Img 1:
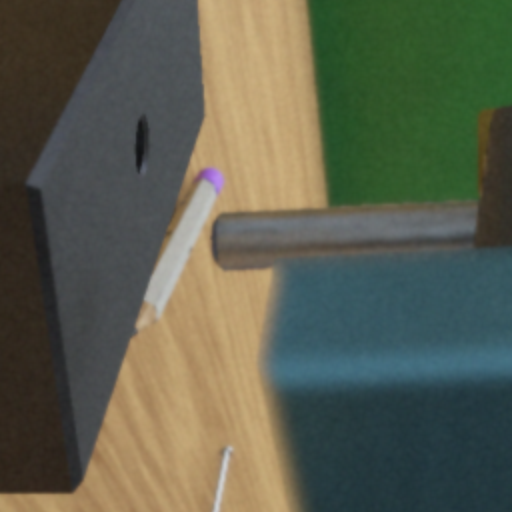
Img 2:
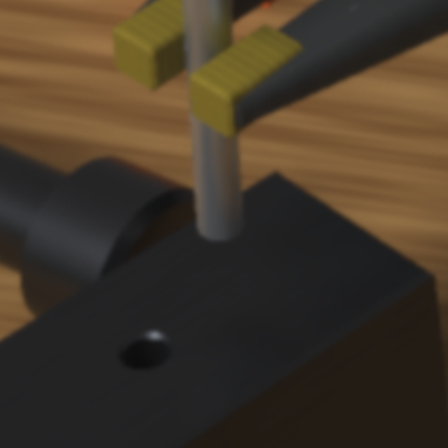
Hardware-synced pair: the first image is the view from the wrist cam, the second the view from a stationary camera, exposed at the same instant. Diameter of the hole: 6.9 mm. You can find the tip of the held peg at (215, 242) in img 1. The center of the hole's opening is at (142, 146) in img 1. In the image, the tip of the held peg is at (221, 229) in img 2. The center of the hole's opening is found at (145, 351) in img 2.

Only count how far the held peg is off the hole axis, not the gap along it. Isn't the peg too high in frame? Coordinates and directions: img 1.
No
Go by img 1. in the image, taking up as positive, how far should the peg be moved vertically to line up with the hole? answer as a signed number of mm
+11.0 mm
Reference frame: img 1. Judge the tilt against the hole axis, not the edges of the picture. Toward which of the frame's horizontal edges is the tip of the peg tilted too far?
Toward the bottom edge
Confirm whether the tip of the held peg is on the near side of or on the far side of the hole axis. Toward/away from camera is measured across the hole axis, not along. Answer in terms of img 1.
Near side
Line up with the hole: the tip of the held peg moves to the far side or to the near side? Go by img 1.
Far side
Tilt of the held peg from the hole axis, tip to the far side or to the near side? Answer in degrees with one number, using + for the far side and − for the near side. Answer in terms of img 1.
+3.8
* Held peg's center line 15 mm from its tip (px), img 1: (349, 235)
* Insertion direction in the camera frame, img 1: [-0.99, -0.03, -0.10]
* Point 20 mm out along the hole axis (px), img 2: (126, 249)
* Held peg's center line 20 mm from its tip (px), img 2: (214, 130)
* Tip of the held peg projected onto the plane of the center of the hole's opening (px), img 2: (230, 284)
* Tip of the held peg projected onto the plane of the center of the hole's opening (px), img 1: (113, 239)
